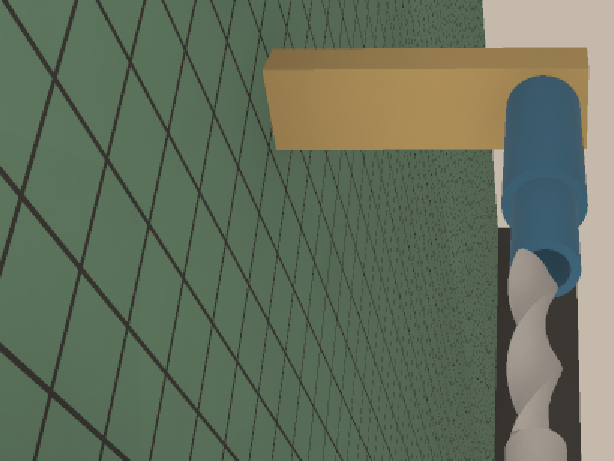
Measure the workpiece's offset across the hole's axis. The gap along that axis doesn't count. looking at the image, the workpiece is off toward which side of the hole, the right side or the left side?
the left side

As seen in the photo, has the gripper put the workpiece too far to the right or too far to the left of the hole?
It has put it too far to the left.

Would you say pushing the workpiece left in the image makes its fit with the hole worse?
Yes

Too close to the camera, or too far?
Too close.
